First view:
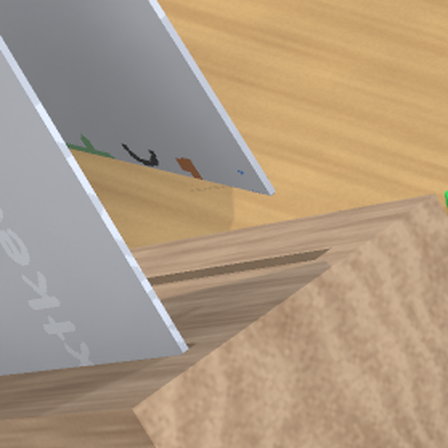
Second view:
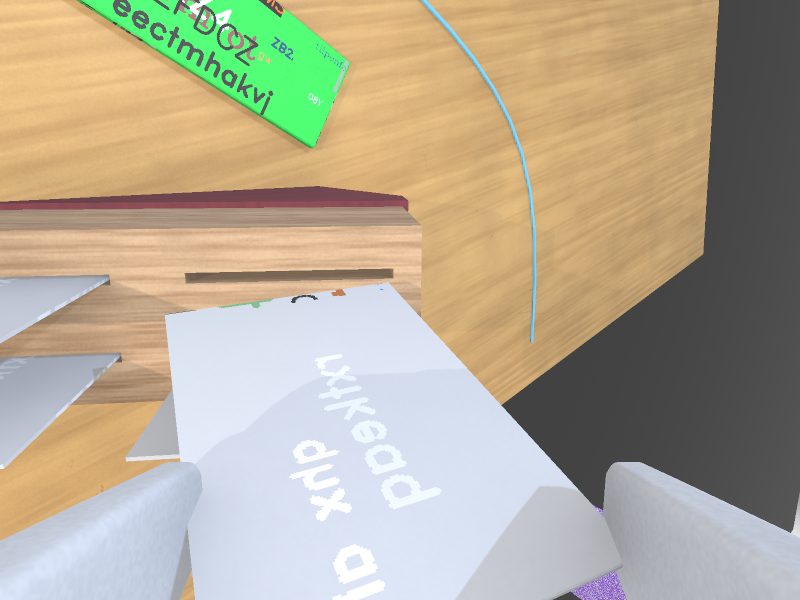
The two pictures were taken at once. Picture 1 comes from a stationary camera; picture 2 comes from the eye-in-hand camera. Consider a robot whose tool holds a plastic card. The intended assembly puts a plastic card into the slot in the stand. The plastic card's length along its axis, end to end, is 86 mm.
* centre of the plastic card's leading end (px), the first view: [134, 161]
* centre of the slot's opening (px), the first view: [211, 271]
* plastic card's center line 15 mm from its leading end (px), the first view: [74, 71]
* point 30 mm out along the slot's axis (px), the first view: [90, 67]
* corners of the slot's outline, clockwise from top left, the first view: [103, 293], [119, 282], [332, 247], [315, 259]
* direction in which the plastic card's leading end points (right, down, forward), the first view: [0.32, 0.67, 0.67]
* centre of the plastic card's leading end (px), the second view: [285, 298]
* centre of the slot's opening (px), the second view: [291, 275]
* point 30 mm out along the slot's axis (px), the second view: [279, 308]
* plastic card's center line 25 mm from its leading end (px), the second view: [314, 352]
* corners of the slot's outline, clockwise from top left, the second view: [184, 272], [393, 268], [393, 278], [185, 283]
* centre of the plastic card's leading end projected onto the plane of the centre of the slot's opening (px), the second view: [291, 280]
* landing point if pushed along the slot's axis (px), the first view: [202, 277]

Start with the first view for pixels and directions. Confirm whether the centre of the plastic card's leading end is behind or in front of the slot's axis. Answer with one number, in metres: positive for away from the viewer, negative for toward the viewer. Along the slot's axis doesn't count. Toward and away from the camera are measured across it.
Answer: -0.001

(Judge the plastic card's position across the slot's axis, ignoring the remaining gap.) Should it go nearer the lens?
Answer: No

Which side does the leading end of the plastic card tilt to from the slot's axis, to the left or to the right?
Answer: right

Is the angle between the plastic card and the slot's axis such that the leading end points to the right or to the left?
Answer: right

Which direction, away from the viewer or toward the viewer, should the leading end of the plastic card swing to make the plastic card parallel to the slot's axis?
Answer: toward

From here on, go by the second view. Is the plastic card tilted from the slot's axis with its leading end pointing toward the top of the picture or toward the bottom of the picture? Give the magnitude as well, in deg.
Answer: up, 12°

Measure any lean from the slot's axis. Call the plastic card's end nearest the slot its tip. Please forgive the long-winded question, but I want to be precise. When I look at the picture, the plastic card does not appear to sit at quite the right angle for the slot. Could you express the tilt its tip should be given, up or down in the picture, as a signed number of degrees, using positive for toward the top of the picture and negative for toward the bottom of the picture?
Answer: -12°

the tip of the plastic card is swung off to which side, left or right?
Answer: left

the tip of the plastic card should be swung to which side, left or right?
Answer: right
